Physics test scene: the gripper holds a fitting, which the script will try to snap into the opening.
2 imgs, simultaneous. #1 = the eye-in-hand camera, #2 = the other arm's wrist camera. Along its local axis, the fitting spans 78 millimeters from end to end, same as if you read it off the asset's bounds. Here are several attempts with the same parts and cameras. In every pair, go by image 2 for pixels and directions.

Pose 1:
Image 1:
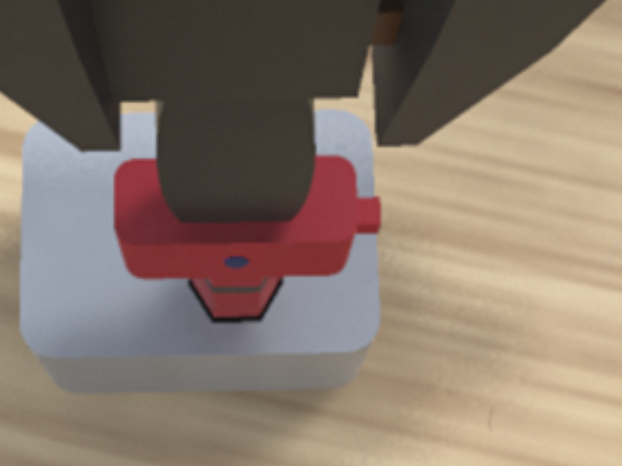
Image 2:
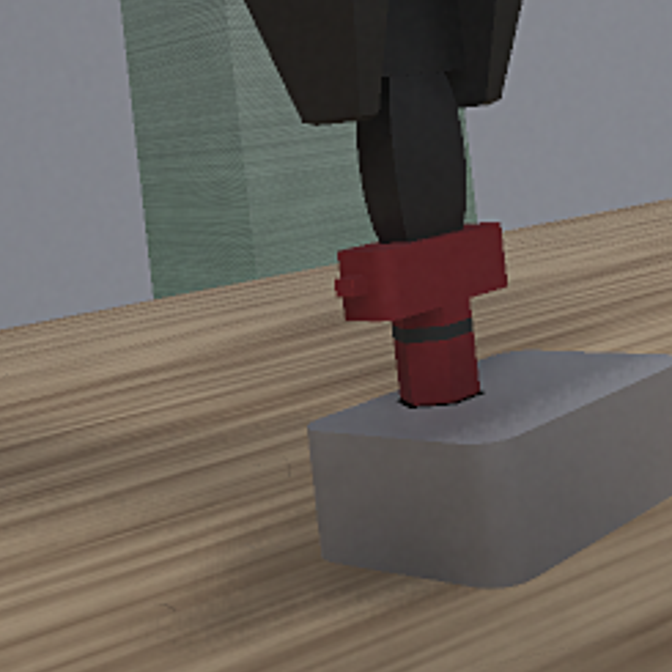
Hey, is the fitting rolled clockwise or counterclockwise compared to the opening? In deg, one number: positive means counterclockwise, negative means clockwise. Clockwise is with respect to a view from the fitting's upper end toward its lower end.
0

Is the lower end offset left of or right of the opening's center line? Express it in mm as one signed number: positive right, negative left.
0

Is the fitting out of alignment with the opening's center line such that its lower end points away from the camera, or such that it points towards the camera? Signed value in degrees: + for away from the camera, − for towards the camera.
0

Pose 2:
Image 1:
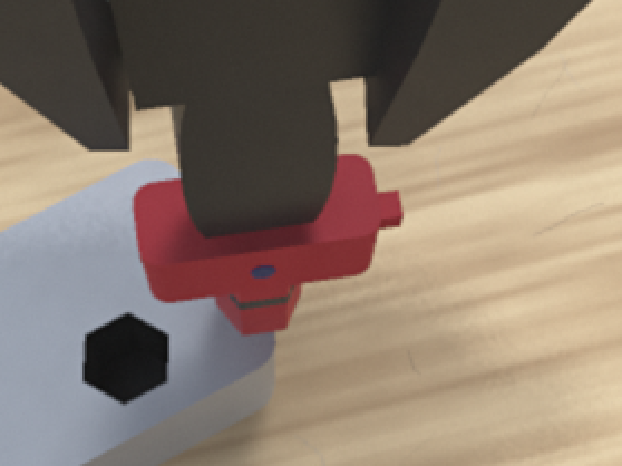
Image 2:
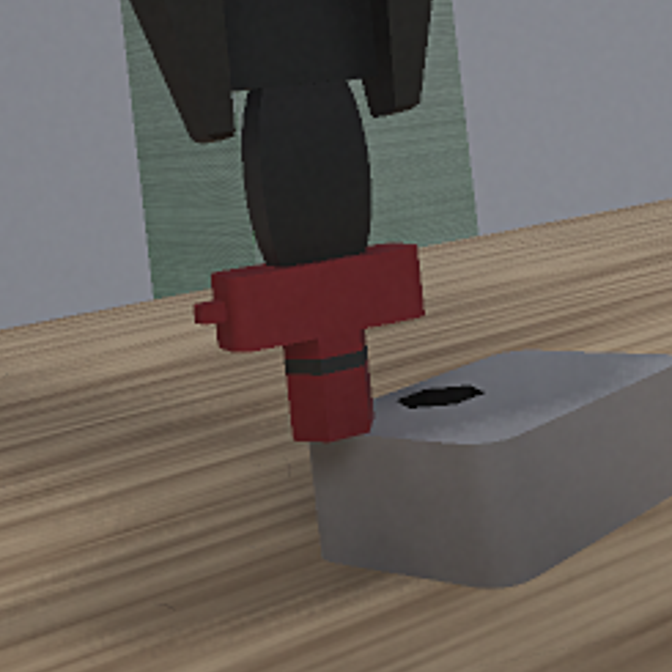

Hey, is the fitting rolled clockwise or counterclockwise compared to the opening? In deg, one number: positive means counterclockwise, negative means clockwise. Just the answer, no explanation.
-21

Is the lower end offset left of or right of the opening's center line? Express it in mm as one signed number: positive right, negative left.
-18

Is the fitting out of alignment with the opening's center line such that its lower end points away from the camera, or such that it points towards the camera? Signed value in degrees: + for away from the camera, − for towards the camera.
0

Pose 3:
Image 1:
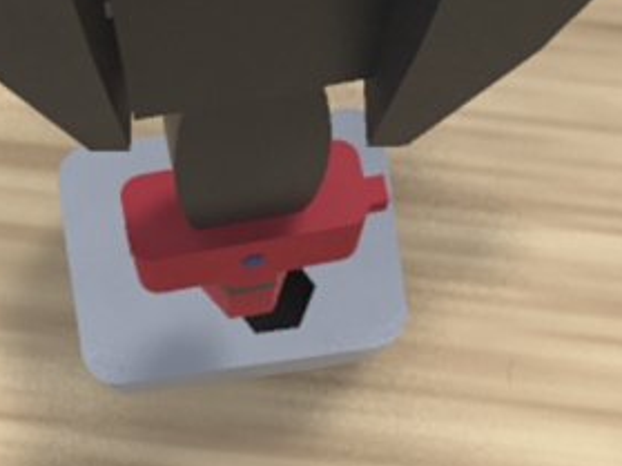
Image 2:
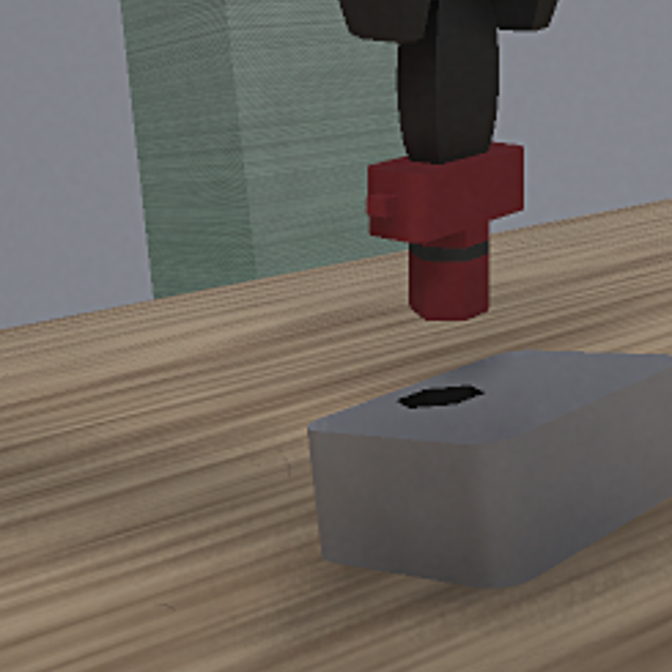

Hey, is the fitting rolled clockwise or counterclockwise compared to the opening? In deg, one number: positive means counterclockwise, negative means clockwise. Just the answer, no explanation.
3

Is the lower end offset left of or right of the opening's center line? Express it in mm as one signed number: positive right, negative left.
3

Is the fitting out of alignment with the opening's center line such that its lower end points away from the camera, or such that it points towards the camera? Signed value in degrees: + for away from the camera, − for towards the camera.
9

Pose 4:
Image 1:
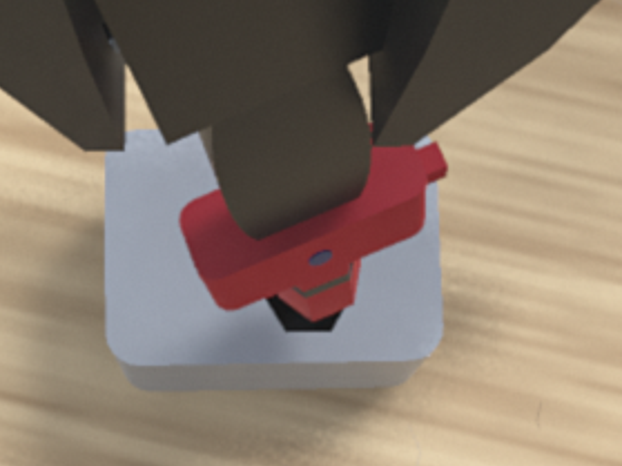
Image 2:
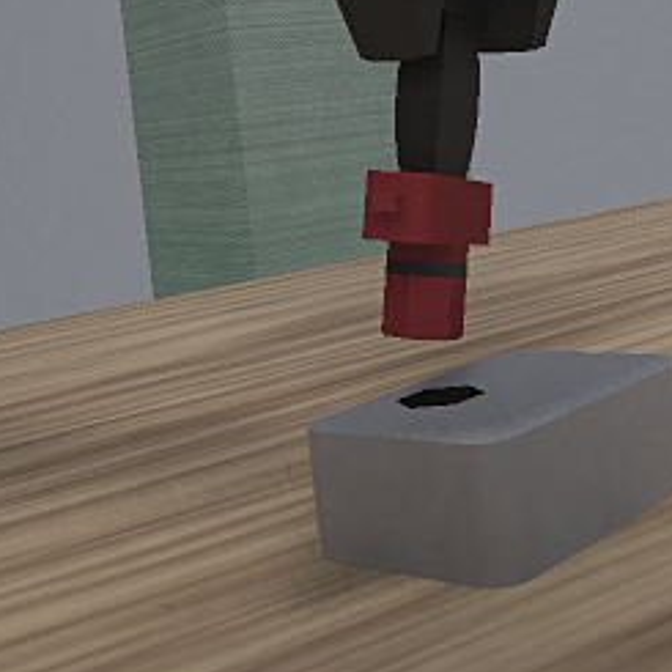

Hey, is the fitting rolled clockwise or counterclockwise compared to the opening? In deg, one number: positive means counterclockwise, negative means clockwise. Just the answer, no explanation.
19

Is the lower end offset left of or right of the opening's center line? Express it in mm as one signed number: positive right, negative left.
-2

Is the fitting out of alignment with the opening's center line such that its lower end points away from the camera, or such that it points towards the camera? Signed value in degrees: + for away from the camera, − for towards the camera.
-5

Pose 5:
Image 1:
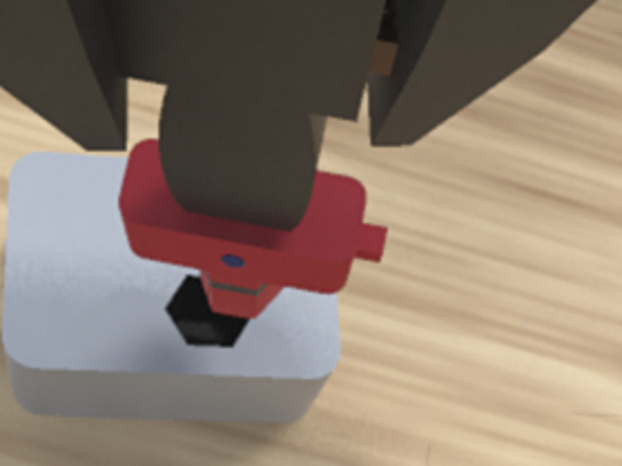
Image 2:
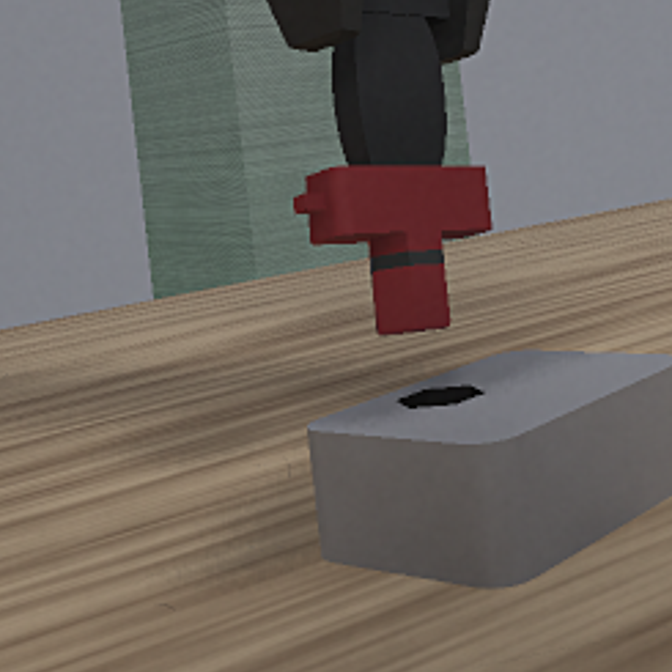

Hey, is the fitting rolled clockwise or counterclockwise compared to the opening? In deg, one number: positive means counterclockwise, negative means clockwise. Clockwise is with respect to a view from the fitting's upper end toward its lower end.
-13

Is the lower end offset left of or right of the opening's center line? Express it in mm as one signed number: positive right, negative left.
-3

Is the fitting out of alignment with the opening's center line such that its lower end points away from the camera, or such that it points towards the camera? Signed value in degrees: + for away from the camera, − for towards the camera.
-12

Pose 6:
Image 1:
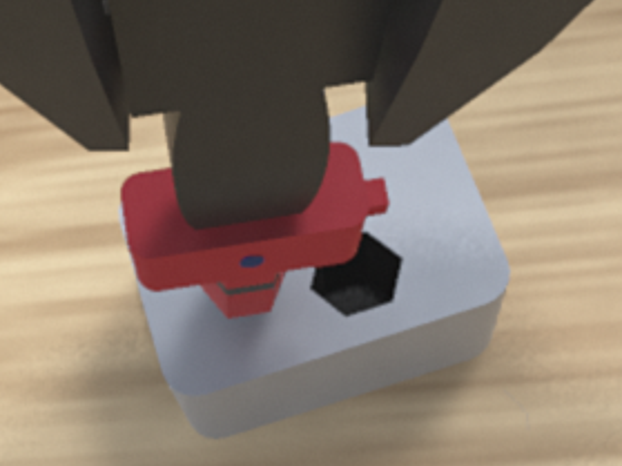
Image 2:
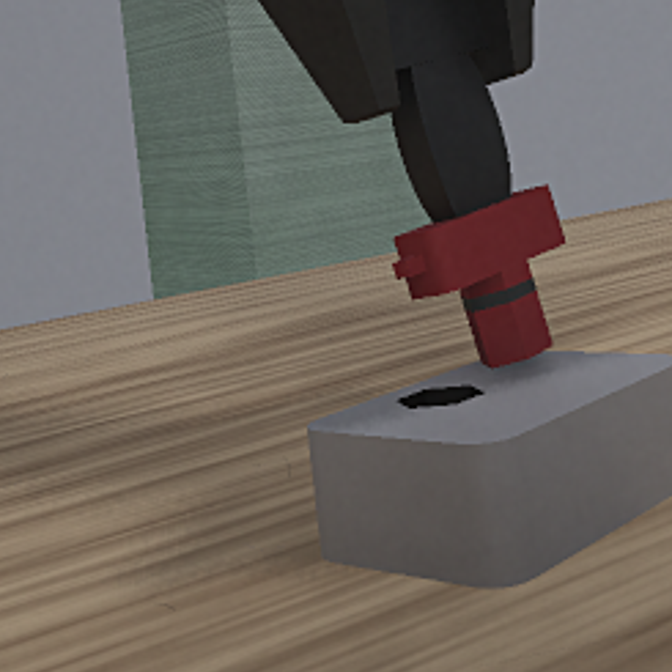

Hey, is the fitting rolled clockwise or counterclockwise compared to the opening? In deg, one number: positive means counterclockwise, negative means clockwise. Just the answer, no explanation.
-7

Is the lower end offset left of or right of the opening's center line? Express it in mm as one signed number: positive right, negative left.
14

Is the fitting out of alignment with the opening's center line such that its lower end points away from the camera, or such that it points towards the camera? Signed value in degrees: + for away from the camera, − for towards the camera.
-1
